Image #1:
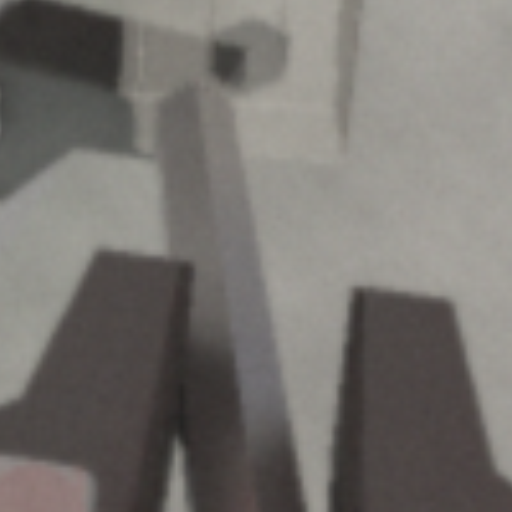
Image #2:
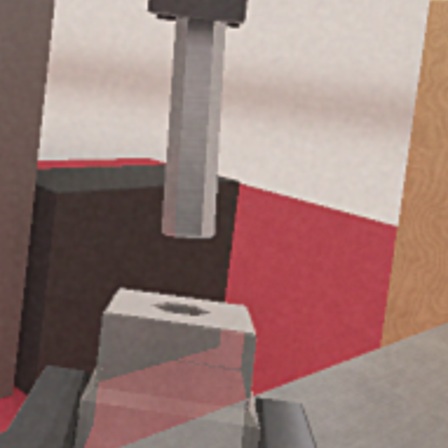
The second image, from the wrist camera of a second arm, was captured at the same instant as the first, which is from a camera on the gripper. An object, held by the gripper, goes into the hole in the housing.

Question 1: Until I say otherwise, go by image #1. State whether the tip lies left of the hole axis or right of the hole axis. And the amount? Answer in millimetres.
5.5 mm left

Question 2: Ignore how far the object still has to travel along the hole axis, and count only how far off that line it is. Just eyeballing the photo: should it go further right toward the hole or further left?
It should go further right.

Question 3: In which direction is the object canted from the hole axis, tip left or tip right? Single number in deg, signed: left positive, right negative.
3.2

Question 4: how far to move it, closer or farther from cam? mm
farther, 1.0 mm

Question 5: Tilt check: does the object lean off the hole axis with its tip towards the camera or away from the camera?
away

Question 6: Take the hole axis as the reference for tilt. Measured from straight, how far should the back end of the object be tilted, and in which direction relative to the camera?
2.6°, away from the camera
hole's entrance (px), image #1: (249, 57)
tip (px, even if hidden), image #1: (192, 119)
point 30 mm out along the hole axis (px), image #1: (270, 267)
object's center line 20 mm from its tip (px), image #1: (211, 259)
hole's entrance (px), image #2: (180, 308)
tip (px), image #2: (187, 236)
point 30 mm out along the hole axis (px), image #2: (203, 108)
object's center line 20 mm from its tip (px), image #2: (196, 97)
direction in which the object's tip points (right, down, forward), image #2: [-0.07, 0.99, -0.13]
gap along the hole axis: 11.2 mm
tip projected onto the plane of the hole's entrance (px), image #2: (178, 316)
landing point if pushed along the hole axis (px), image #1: (190, 51)

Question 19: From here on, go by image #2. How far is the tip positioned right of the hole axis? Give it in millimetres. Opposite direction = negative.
-0.2
